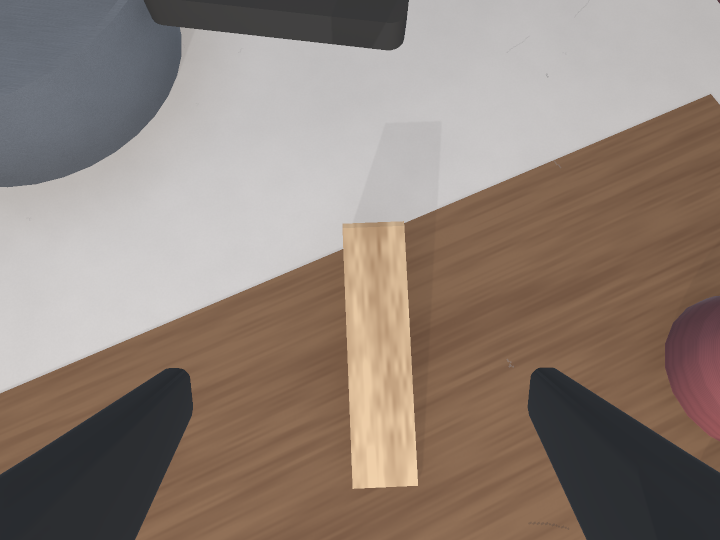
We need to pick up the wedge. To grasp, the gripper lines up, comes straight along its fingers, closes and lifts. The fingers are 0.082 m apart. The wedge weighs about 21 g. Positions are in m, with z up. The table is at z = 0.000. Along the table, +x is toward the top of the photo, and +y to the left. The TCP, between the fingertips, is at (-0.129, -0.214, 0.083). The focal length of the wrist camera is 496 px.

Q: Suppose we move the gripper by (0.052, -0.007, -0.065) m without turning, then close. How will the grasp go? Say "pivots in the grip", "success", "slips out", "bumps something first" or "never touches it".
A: success
